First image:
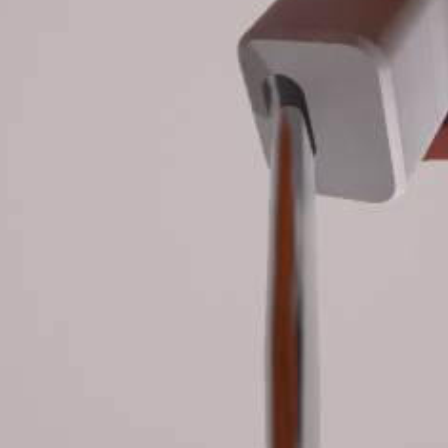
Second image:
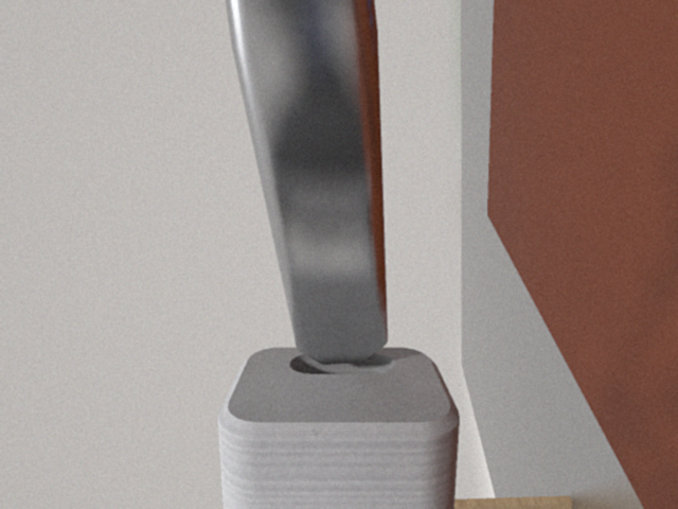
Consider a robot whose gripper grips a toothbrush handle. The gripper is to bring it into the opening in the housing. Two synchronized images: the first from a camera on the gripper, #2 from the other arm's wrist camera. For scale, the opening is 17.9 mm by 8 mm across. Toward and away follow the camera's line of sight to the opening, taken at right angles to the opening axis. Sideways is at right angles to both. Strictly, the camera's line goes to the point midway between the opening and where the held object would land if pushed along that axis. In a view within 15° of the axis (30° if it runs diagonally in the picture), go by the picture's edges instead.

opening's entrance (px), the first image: [289, 119]
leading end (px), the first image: [293, 126]
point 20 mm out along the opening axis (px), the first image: [232, 194]
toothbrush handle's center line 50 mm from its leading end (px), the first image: [293, 389]
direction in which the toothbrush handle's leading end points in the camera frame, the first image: [0.00, -0.69, 0.73]
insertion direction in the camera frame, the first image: [0.43, -0.62, 0.66]
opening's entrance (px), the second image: [342, 363]
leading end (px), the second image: [343, 356]
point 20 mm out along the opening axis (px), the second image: [342, 247]
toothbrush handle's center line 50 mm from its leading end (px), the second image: [302, 19]
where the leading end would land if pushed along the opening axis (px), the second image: [343, 368]
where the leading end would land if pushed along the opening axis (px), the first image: [299, 119]

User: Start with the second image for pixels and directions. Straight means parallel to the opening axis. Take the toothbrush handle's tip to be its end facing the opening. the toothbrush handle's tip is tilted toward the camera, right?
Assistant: no

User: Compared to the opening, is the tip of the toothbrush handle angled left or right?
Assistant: Right.

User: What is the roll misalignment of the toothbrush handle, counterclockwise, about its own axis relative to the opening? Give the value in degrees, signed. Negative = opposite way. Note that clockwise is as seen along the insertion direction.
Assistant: -1

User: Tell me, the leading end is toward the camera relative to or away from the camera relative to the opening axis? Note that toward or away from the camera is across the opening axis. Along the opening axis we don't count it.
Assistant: toward

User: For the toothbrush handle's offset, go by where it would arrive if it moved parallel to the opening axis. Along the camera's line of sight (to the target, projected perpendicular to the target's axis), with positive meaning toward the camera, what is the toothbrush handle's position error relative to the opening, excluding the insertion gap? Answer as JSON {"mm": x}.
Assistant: {"mm": 1.9}

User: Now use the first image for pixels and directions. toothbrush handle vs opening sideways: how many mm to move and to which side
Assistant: 1.3 mm, left
